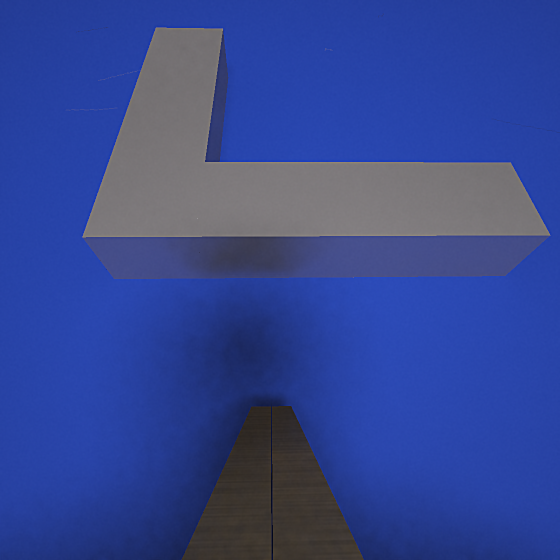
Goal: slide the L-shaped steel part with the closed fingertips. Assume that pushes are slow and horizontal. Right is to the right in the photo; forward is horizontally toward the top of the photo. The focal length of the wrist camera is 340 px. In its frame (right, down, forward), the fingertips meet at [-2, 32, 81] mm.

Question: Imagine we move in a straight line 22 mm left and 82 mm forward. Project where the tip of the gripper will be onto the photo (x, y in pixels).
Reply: [212, 174]

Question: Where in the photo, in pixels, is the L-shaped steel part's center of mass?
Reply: [252, 169]

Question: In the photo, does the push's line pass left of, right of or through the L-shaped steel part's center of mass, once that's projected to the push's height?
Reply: Left of it

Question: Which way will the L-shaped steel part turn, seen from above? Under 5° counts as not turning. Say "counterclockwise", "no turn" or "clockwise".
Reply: clockwise

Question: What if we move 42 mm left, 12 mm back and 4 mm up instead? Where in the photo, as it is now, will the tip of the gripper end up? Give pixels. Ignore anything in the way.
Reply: [69, 467]
